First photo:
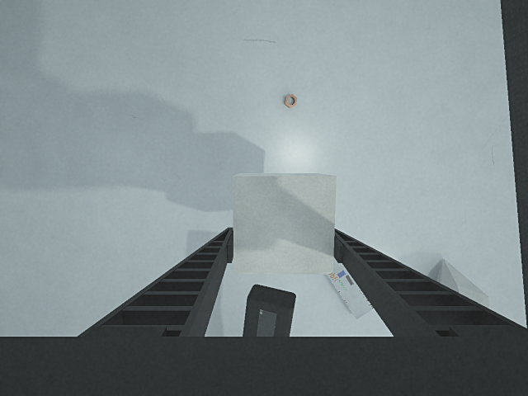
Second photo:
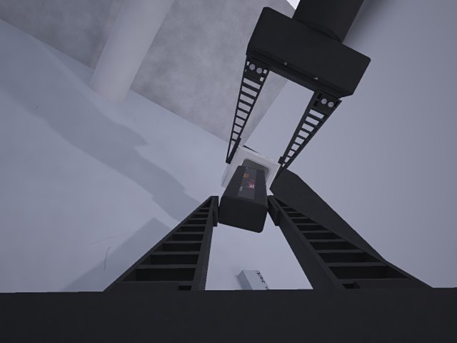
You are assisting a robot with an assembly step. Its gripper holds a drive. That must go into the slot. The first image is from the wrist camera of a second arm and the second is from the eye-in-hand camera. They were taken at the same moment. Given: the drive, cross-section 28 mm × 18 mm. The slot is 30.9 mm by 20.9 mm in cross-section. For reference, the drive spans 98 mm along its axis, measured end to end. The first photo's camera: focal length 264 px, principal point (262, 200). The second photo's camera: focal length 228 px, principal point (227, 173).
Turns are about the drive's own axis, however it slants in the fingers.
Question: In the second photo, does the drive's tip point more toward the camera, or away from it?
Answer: away
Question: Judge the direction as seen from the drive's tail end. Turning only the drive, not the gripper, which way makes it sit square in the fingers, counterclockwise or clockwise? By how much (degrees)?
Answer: counterclockwise, 11 degrees
